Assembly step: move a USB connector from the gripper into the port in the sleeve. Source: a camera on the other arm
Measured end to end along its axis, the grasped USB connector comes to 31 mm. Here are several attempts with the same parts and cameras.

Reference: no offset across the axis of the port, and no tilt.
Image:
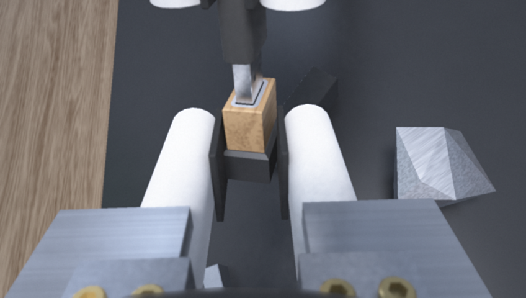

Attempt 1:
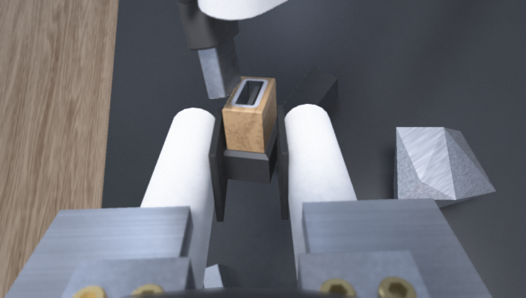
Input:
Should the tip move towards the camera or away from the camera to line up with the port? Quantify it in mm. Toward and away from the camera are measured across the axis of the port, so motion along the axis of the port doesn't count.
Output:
Away, 5.1 mm

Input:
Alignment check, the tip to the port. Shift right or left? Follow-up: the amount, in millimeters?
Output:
Right, 6.1 mm

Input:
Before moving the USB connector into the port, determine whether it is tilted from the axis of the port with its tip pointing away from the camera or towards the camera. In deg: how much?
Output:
Towards, 12°

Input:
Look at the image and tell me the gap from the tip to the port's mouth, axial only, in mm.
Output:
4.3 mm

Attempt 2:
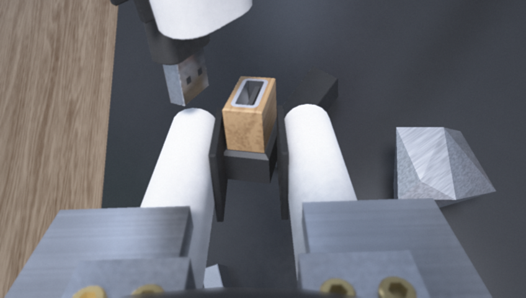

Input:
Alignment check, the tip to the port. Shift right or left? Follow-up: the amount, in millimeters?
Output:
Right, 15.8 mm

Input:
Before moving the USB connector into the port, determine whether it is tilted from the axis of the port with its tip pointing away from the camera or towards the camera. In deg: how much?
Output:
Towards, 2°

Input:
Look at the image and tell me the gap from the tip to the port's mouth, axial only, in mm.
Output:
0.4 mm

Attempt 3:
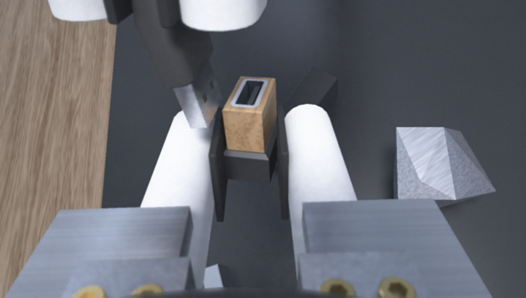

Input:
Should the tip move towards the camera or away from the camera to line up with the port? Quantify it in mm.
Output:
Away, 12.4 mm

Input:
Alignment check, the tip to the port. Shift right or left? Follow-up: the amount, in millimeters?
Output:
Right, 11.2 mm

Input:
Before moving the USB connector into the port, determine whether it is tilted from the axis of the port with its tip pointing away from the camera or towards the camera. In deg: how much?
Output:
Towards, 2°

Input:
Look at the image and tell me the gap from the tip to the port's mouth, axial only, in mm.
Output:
2.9 mm

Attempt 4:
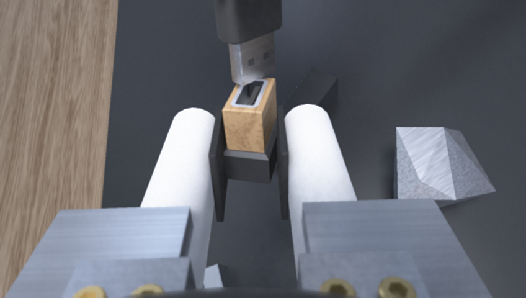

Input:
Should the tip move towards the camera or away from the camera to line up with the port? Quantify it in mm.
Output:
Towards, 4.3 mm

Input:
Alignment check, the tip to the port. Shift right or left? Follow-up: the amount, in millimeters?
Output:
Left, 1.4 mm

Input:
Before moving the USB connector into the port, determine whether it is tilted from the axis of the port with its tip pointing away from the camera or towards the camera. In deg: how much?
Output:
Towards, 2°

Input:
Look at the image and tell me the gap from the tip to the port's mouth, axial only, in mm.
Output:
2.3 mm
